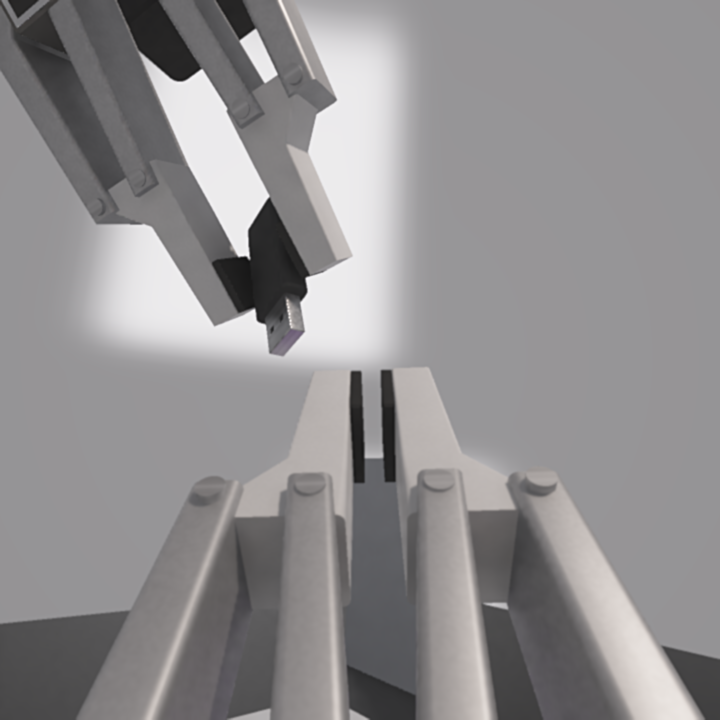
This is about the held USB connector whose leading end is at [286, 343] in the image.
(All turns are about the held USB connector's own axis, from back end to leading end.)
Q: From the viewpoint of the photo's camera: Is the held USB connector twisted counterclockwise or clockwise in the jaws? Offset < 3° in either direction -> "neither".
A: counterclockwise

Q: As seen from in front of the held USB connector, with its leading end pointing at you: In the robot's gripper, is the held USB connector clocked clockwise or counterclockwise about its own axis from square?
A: counterclockwise

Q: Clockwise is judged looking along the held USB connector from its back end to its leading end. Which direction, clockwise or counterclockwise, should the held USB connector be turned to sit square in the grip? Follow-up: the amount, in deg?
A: counterclockwise, 27.8°
